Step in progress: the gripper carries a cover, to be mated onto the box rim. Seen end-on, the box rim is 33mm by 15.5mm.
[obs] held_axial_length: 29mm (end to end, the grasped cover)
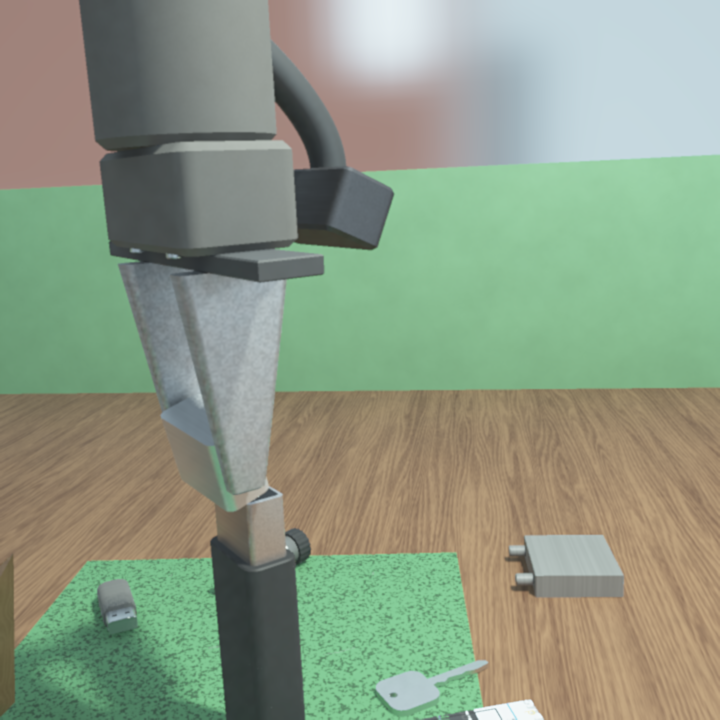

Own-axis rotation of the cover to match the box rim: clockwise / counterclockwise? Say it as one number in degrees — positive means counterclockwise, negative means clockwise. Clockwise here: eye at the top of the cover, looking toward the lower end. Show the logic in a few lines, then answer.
Across its lower end, its midline runs from [203, 495] to [244, 469]
Matched to the box rim, that would run from [201, 494] to [246, 470]
So it's rolled about 7° counterclockwise
So: -7
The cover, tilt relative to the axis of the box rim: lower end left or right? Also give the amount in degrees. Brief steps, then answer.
Lower end at [224, 482]
20 mm back along its center line: [211, 438]
If it were straight, that would be at [219, 430]
The difference has a component of 9.0 px left
At about 2.8 px/mm, that's 9.0 / 2.8 = 3.2 mm
Its top leans asin(3.2 / 20) = 9° that way, so its lower end points right
So: 9 degrees right
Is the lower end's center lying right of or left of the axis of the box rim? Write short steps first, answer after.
Lower end at [224, 482], box rim at [246, 488]
Gap along the axis ≈ 7.5 mm
Pushed straight on, it lands at [225, 501]
Its miss has a component of 21.9 px left
Scale that way ≈ 2.66 px/mm
Offset = 21.9 / 2.66 = 8.2 mm
So: Left
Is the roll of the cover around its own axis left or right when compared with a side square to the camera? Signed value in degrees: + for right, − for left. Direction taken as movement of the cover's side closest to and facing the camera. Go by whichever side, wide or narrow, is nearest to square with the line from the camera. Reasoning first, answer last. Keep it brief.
Across its lower end, its midline runs from [203, 495] to [244, 469]
Square to the camera, that would run from [199, 490] to [248, 474]
So it's rolled about 25° right
So: 25
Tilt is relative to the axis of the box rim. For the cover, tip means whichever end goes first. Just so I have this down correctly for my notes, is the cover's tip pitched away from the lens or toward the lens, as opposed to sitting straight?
Away
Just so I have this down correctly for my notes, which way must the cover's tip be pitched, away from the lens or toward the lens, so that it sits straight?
Toward
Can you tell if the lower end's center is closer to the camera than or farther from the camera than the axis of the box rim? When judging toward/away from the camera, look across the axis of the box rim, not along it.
Closer
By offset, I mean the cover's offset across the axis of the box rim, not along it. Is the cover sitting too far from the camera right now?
No
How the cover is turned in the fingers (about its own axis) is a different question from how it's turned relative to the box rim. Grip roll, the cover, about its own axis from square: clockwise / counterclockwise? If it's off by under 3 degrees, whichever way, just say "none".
Counterclockwise
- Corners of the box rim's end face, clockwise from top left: [210, 481], [245, 472], [284, 495], [247, 505]
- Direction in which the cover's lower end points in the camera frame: [0.15, 0.86, 0.48]
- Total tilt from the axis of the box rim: 18 degrees
